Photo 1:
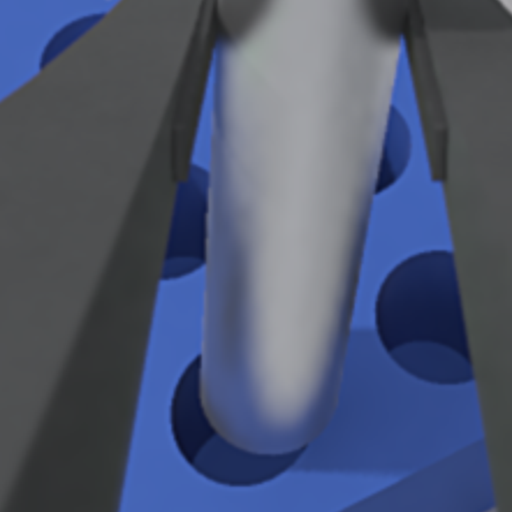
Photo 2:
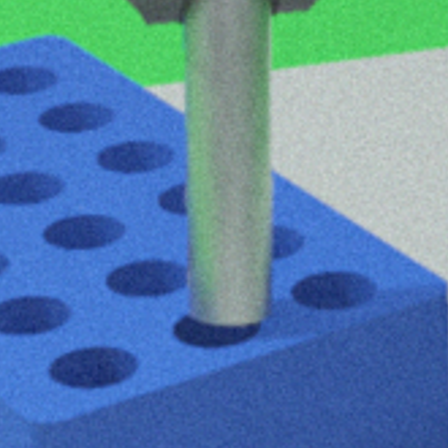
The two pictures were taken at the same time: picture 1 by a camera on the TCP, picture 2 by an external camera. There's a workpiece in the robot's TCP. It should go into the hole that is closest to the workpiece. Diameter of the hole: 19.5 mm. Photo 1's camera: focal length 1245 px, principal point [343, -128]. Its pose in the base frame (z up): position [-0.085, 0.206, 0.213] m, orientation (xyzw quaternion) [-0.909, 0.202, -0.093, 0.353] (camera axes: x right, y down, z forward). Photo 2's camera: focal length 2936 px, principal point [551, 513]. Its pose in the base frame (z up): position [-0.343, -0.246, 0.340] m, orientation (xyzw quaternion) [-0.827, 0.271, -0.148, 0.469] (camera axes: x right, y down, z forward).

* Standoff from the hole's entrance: 3 mm
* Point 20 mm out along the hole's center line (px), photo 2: [210, 245]
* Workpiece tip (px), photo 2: [230, 311]
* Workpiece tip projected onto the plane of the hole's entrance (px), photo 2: [231, 322]
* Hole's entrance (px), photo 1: [243, 408]
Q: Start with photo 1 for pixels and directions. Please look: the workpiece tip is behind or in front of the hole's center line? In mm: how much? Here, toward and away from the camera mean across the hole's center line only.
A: 2 mm behind
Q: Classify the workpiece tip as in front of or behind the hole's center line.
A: Behind
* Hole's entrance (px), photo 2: [216, 327]
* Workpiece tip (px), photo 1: [269, 386]
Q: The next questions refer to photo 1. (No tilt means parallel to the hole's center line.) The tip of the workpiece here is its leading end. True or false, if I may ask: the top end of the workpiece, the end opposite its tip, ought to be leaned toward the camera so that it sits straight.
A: True
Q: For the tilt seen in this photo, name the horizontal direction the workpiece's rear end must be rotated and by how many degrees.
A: Left, 5°
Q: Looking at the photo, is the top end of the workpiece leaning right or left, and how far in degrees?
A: Right, 5°
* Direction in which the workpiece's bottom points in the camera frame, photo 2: [-0.03, 0.93, 0.37]
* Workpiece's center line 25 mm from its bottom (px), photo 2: [229, 202]
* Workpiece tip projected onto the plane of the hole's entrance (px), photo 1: [270, 393]
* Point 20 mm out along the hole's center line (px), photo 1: [238, 349]
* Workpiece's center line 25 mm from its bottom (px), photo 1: [281, 277]
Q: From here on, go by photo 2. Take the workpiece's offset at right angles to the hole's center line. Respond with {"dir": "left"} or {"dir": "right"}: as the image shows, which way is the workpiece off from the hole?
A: {"dir": "right"}
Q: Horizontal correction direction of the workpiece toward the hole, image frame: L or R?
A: L
